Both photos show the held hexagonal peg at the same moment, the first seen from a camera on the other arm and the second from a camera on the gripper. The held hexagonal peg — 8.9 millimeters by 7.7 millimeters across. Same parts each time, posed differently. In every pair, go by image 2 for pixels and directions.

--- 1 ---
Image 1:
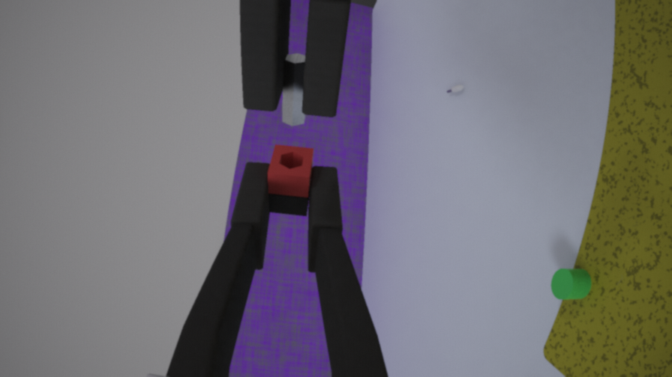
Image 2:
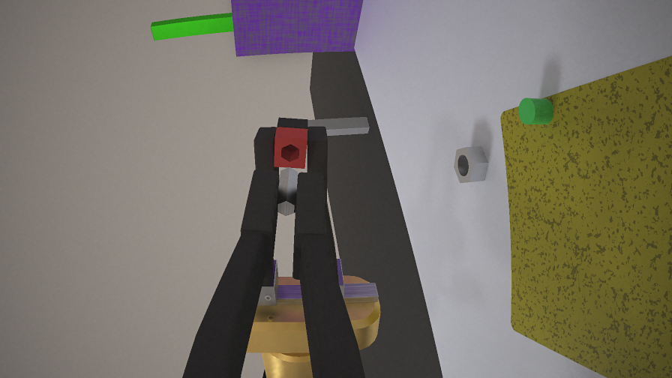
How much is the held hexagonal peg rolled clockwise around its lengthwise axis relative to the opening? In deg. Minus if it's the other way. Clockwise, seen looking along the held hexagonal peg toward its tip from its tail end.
0
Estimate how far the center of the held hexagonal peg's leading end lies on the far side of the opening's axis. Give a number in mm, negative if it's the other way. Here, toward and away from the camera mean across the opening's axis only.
+0.1

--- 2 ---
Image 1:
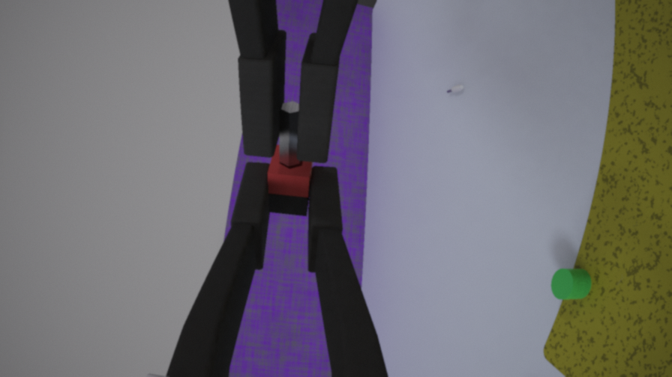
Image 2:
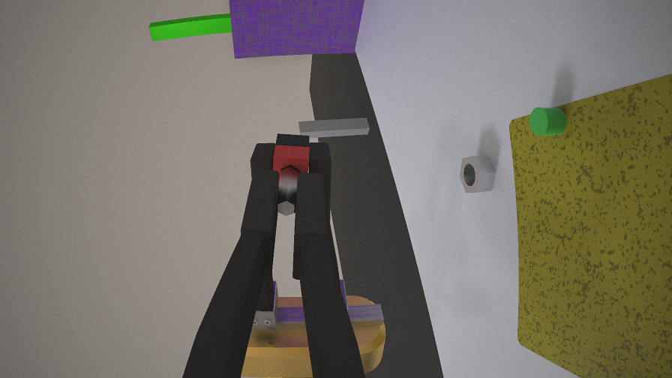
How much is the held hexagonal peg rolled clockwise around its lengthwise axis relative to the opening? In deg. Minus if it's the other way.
0
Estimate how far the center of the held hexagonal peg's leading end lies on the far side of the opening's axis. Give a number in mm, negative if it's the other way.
+0.1

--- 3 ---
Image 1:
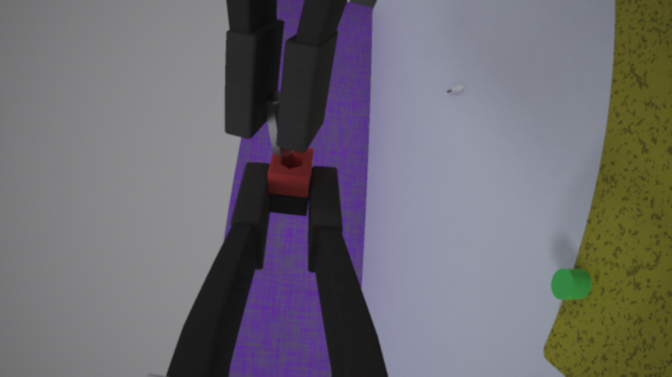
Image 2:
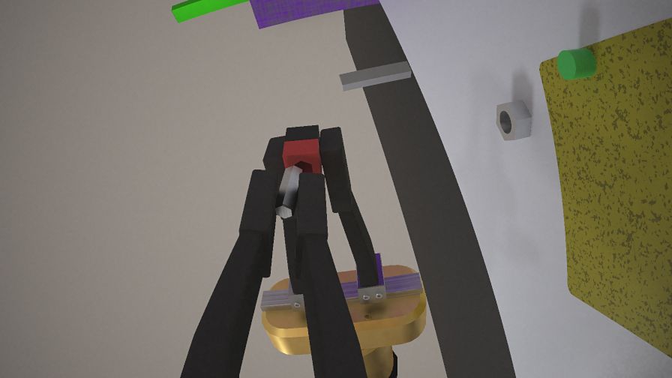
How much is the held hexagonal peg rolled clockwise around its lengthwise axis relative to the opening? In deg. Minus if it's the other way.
+4
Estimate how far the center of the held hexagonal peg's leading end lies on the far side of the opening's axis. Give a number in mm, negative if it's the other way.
-0.8

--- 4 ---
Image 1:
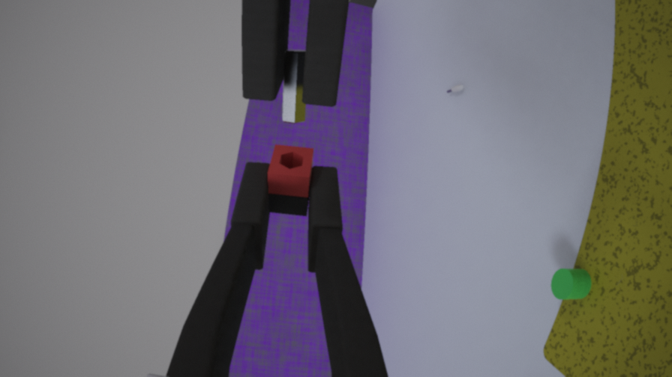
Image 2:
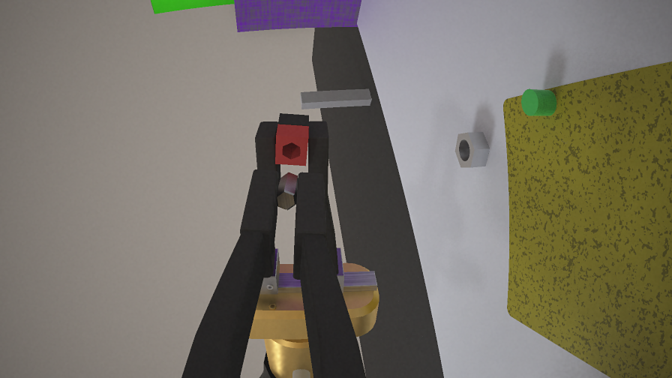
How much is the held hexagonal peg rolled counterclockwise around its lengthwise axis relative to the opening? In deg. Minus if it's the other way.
+12
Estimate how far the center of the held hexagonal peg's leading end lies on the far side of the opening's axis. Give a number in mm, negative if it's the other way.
+2.4

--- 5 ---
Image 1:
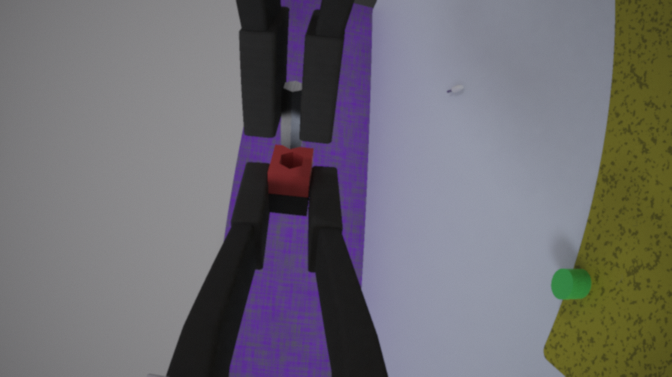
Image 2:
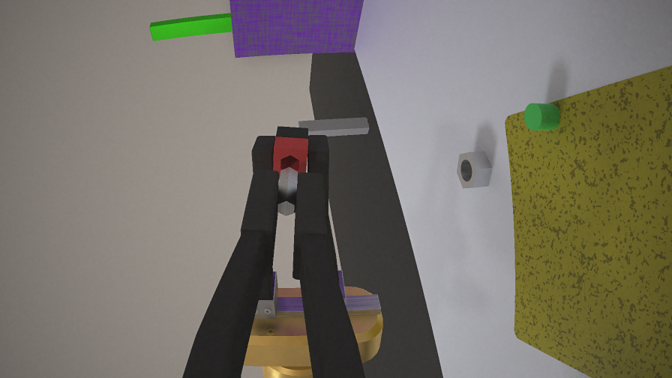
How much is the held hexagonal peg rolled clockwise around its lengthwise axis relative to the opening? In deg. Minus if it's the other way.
0
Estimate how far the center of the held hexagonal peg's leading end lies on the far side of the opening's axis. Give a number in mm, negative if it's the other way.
0.0
